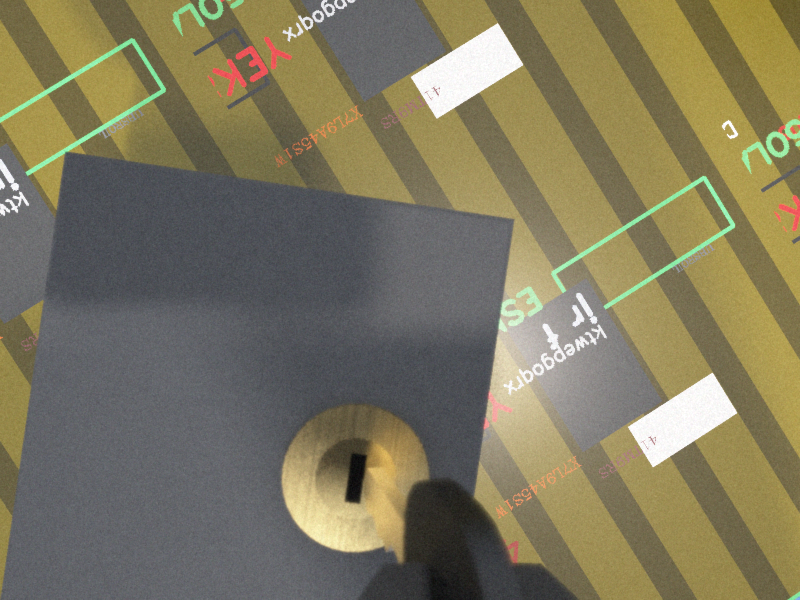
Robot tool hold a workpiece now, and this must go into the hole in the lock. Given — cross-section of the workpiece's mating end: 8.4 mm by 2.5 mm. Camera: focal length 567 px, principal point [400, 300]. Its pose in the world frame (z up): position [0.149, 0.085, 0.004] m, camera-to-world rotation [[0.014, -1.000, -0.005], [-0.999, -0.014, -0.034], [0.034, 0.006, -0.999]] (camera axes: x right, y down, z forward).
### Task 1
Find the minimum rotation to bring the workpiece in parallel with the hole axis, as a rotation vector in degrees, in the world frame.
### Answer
[-14, 2, 0]
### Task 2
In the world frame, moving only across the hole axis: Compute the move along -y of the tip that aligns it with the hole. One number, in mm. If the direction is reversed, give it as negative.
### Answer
-3
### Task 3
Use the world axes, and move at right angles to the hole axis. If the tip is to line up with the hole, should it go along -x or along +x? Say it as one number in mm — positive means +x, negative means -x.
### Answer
1
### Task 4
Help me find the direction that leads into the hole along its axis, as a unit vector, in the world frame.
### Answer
[0.00, 0.00, -1.00]
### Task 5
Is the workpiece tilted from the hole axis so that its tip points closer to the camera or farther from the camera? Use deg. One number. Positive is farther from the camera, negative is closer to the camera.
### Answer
-1
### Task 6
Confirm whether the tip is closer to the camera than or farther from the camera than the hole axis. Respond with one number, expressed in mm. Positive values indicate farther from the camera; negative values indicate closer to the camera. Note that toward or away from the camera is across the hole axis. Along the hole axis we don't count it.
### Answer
0
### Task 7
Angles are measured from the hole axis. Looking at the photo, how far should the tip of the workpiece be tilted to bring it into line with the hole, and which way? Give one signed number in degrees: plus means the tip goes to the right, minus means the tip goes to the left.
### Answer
14°
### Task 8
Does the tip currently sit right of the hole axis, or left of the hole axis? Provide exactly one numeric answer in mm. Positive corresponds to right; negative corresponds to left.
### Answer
3
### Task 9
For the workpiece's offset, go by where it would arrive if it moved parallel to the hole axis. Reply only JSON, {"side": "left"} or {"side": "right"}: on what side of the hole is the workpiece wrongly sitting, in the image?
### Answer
{"side": "right"}
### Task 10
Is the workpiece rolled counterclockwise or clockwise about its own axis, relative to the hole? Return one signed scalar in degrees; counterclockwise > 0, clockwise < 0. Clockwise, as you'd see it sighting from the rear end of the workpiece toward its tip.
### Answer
8
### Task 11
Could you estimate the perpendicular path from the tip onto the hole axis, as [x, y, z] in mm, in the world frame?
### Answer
[0.7, 2.7, 0.0]
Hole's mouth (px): [355, 478]
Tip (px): [370, 485]
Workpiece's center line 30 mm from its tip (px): [425, 572]
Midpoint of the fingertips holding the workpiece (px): [461, 588]
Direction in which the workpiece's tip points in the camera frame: [-0.27, -0.04, 0.96]
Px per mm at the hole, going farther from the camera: 5.6
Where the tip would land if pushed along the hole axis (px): [370, 482]
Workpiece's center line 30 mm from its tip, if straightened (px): [366, 568]
